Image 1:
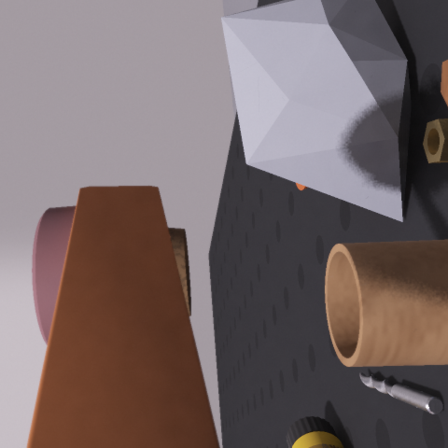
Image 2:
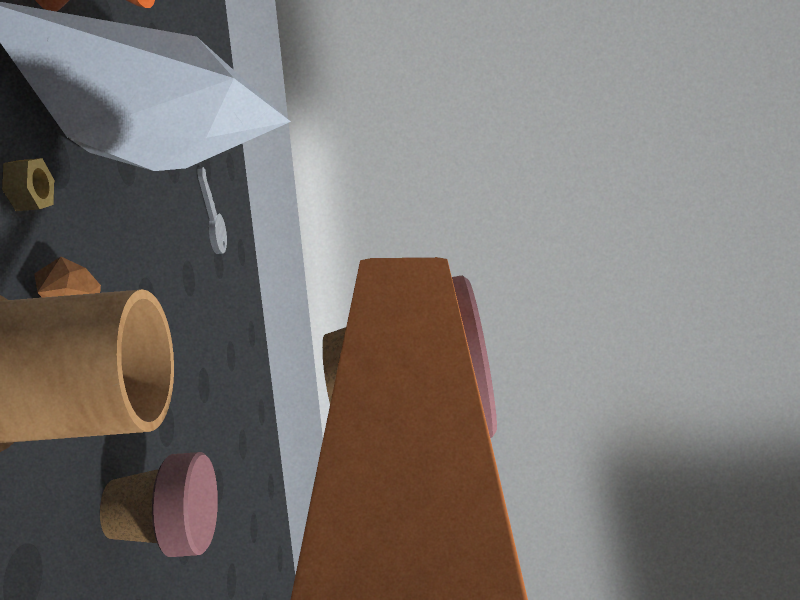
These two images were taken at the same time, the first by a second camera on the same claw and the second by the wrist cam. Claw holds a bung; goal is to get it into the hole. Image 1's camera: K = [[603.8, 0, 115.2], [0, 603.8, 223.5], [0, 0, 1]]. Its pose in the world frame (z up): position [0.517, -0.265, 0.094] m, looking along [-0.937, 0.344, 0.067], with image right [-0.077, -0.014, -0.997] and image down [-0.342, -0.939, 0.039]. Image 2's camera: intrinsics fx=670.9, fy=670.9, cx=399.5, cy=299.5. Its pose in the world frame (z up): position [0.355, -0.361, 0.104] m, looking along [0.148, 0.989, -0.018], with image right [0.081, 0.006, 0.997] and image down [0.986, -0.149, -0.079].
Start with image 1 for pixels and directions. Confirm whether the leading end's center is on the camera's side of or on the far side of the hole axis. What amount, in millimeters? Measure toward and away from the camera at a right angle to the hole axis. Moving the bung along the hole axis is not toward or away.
camera's side, 6.8 mm

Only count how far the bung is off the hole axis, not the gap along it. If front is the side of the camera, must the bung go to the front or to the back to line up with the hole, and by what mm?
To the back, 6.8 mm.

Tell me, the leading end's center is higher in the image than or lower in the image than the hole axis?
higher

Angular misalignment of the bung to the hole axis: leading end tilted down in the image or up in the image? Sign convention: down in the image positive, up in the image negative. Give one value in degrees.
-1.4

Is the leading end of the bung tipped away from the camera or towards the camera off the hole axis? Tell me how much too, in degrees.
towards, 5.3°

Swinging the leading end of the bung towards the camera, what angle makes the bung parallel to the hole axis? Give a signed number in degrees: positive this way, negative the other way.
-5.3
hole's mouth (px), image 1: [342, 304]
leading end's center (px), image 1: [187, 272]
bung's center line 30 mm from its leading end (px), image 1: [53, 280]
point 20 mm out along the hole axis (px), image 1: [251, 307]
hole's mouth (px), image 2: [148, 359]
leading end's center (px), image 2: [332, 380]
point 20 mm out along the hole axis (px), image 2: [251, 351]
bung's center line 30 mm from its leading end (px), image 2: [479, 355]
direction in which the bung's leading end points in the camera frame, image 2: [-0.98, 0.17, 0.03]
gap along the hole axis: 34.1 mm
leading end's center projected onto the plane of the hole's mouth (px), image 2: [165, 393]
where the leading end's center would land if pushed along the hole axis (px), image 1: [348, 266]
